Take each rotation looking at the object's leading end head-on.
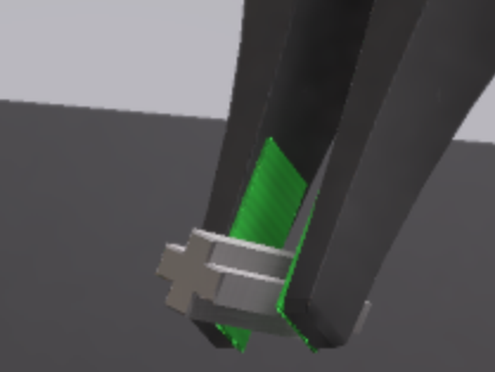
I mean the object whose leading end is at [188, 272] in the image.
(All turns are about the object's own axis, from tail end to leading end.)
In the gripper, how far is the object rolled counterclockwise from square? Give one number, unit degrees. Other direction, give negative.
-21
